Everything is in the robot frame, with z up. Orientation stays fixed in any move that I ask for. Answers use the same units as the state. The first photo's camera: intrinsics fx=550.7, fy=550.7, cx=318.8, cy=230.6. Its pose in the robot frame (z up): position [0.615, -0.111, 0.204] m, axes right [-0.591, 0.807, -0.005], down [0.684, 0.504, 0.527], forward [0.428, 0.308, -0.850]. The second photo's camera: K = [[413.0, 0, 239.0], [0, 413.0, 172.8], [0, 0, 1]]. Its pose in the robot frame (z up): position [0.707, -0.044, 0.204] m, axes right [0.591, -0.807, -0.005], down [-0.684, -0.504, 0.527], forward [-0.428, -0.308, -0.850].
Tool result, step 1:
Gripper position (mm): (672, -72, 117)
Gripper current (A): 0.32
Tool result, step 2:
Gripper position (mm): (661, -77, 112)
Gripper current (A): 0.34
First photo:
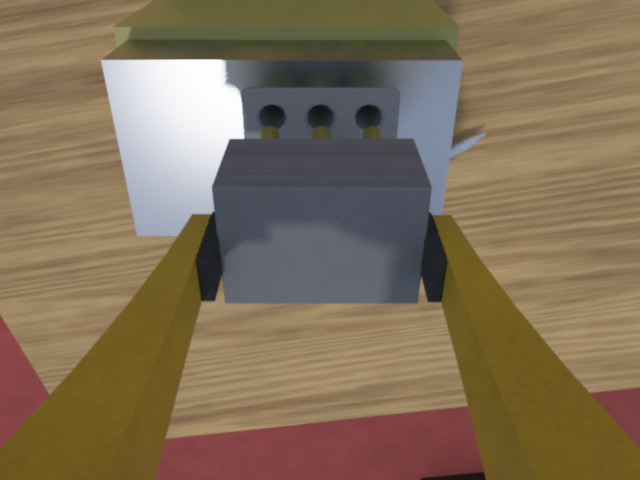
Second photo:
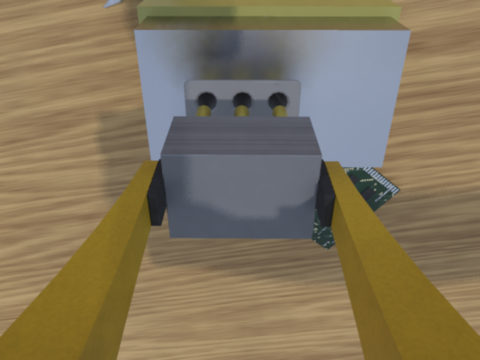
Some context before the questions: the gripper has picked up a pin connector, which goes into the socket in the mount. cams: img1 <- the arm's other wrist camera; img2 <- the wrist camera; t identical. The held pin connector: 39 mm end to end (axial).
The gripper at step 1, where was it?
(672, -72, 117)
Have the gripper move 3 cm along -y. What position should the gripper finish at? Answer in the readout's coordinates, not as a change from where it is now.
(661, -107, 112)
